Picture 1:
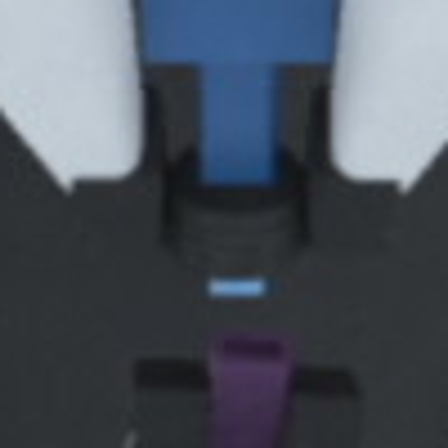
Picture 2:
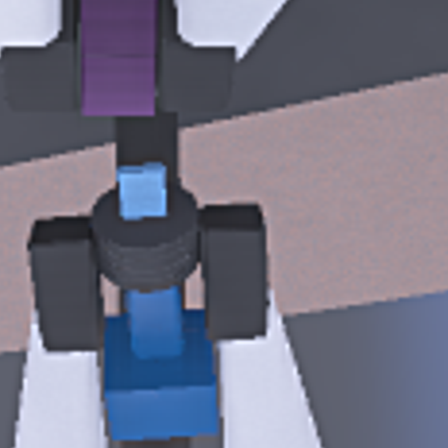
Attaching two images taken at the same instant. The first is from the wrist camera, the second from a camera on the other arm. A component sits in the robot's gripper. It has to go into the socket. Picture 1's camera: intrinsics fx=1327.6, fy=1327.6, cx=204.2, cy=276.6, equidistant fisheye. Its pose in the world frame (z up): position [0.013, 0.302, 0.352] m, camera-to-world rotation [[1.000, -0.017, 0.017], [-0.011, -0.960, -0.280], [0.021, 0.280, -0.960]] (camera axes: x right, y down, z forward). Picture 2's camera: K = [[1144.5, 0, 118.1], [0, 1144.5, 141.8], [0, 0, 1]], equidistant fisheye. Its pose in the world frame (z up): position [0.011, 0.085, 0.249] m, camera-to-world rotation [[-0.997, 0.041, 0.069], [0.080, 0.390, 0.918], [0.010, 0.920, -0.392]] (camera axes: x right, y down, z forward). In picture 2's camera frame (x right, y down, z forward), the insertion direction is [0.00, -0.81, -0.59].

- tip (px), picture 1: (235, 289)
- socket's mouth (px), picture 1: (252, 347)
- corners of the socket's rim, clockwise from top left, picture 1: (223, 338), (281, 341), (281, 357), (223, 353)
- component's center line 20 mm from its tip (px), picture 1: (236, 173)
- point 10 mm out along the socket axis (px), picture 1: (259, 299)
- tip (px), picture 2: (140, 169)
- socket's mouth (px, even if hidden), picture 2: (118, 105)
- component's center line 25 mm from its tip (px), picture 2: (151, 280)
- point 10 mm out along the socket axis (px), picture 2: (118, 158)
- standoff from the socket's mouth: 12.0 mm
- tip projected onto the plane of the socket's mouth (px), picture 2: (141, 106)
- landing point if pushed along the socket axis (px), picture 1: (227, 347)
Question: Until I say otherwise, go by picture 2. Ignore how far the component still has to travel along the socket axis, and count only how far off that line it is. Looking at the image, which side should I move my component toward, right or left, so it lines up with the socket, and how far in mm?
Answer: Left, 3.4 mm
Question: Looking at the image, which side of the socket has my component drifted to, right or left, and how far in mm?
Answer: Right, 3.4 mm
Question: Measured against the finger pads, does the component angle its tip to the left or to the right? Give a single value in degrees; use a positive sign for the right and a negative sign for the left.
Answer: 0
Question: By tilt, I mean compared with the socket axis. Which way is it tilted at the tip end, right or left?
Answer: left
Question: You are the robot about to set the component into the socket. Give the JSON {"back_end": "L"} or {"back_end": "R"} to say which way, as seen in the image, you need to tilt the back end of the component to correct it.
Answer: {"back_end": "L"}
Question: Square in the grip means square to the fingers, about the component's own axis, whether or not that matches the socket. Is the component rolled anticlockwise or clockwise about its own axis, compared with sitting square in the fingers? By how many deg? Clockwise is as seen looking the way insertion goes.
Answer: 0°
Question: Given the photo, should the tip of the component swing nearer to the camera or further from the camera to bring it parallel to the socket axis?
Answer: further
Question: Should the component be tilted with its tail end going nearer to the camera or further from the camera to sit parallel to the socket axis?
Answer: nearer
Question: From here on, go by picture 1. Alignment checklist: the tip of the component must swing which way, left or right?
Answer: left
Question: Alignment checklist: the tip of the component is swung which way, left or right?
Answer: right
